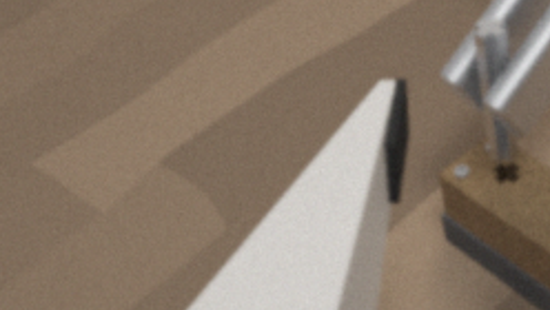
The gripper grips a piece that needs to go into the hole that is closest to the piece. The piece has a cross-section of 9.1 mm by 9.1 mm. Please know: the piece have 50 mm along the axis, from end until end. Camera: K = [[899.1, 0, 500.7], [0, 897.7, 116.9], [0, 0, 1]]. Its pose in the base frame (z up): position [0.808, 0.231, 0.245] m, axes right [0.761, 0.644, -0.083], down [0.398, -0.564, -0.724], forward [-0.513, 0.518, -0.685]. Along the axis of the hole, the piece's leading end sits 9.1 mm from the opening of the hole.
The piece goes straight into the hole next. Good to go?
Yes. It's lined up and straight, so push it straight in.
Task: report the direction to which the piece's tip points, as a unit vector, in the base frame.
[0.00, 0.00, -1.00]
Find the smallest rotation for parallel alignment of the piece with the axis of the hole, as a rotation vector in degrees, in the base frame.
[0, 0, 0]
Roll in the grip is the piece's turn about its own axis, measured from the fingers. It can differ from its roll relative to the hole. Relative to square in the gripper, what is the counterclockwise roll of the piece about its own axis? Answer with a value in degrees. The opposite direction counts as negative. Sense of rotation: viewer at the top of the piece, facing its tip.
0
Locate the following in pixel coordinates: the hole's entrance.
(506, 173)
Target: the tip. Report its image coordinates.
(504, 153)
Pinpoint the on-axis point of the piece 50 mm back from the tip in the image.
(489, 27)
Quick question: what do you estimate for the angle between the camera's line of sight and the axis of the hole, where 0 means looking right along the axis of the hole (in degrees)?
43°
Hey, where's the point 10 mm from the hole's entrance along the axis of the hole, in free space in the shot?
(504, 151)
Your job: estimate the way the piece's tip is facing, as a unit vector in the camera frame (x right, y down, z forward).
[0.08, 0.72, 0.68]
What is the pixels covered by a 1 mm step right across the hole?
3.1
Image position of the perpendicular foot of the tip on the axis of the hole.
(504, 153)
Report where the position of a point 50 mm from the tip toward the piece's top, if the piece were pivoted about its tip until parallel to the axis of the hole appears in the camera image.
(489, 27)
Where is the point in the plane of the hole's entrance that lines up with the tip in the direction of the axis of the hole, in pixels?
(506, 173)
